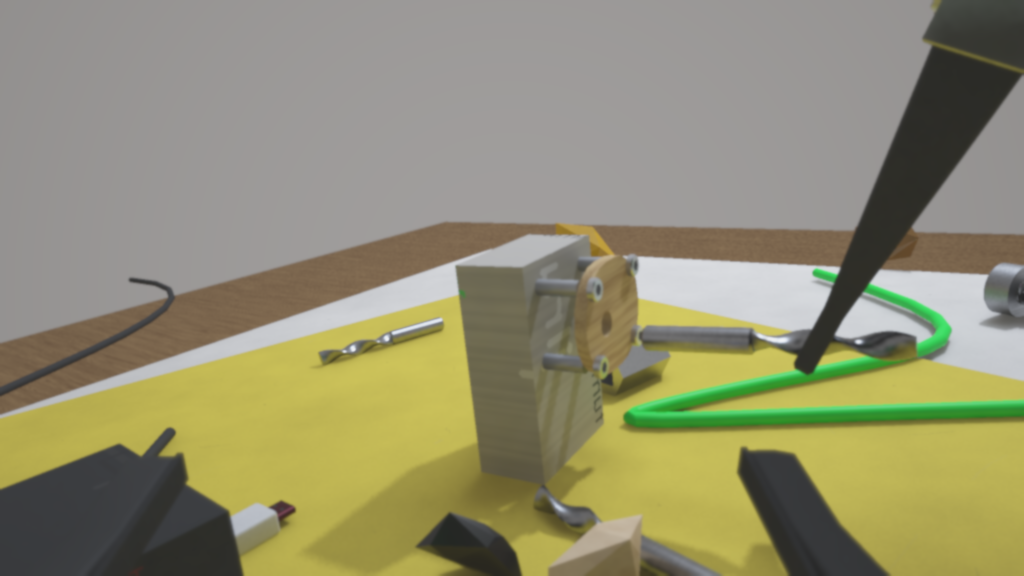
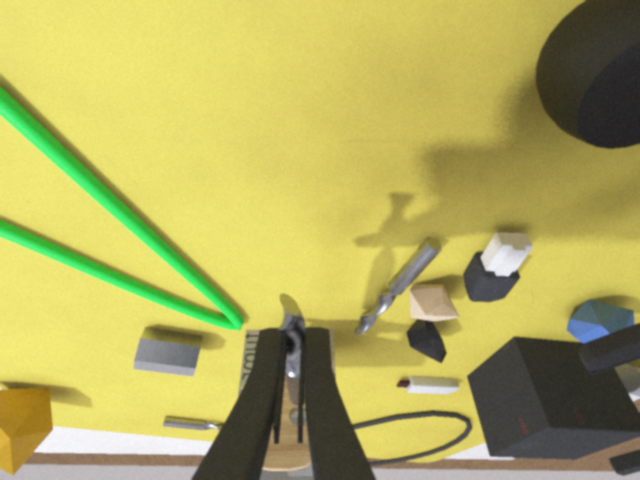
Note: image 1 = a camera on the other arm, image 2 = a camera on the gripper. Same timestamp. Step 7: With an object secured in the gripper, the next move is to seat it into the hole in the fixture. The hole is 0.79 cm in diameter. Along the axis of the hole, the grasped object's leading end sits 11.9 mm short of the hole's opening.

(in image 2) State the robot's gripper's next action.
Tilt the object's back end 3 deg away from the camera, pivoting on its leading end. Shift the object 1 mm left and 3 mm towards the camera. Then slide it straight in.
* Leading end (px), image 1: (644, 337)
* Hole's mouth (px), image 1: (606, 324)
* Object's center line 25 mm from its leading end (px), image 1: (731, 340)
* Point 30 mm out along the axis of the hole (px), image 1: (706, 331)
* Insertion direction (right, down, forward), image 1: [-0.85, -0.04, 0.52]
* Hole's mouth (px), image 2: (298, 415)
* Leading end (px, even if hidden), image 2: (298, 396)
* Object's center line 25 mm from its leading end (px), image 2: (296, 371)
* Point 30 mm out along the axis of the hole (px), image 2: (296, 386)
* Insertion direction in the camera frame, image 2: [-0.01, 0.67, 0.74]
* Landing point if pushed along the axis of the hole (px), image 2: (299, 406)
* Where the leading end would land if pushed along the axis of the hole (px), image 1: (607, 334)
